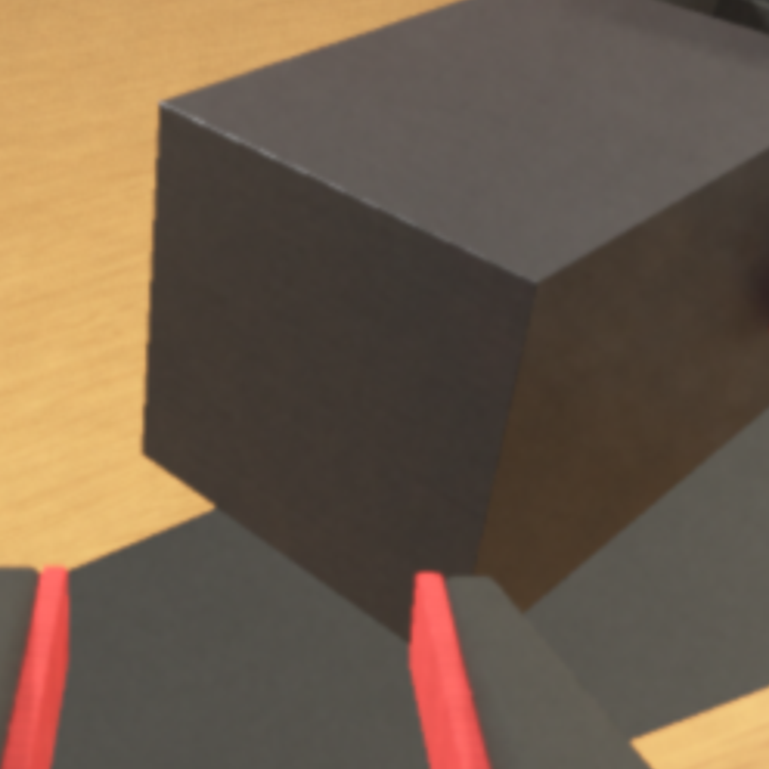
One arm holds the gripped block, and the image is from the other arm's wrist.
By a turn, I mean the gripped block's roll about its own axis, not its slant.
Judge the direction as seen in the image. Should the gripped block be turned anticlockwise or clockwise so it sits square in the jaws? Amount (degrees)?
Clockwise, 4 degrees
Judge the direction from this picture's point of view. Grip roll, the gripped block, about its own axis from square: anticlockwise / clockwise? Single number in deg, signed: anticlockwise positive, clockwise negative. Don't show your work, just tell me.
4
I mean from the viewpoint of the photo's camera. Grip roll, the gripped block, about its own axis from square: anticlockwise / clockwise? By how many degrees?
Anticlockwise, 4 degrees
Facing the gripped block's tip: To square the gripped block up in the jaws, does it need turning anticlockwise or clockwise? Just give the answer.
Clockwise
